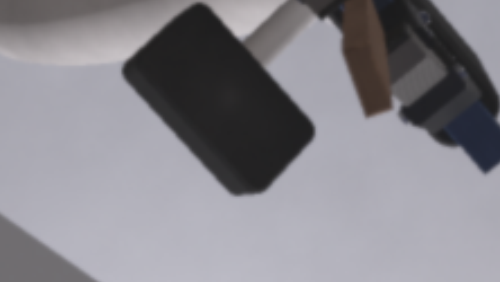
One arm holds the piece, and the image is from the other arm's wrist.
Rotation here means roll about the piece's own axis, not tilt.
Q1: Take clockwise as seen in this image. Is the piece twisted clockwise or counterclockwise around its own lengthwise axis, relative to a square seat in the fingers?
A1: Clockwise

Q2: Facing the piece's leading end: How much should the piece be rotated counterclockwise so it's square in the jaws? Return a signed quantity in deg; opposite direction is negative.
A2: +20.7

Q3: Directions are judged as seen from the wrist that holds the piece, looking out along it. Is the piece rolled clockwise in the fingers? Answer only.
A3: No
